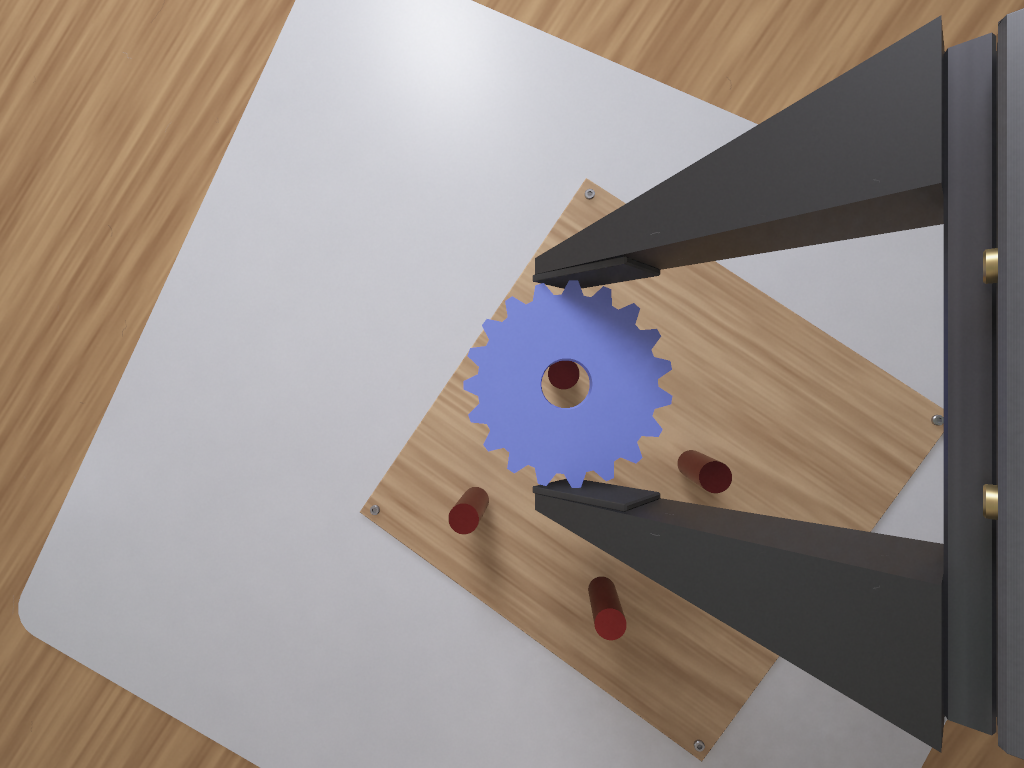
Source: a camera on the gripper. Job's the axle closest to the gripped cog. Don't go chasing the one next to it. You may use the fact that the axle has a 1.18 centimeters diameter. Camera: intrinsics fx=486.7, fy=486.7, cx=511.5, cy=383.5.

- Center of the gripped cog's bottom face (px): (565, 384)
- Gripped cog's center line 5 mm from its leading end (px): (565, 384)
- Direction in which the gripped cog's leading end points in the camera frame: [0.09, 0.01, 1.00]
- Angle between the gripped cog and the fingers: 51 degrees

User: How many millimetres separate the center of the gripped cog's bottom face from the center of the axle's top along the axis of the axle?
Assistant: Unclear when looking along the axis: roughly 32 to 51 mm. A look from the side would help.
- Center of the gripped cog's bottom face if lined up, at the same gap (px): (567, 370)
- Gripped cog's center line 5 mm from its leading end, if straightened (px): (566, 384)
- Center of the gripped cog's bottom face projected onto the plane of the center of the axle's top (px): (562, 384)

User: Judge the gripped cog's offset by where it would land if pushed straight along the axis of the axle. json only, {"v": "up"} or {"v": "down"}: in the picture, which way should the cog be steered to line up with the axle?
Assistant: {"v": "up"}

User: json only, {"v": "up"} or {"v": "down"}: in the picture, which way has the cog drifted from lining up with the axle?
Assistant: {"v": "down"}

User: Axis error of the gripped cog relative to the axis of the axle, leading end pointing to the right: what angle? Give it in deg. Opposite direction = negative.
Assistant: 0

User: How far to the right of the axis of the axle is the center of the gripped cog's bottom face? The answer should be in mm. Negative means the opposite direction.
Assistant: -1
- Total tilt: 0 degrees
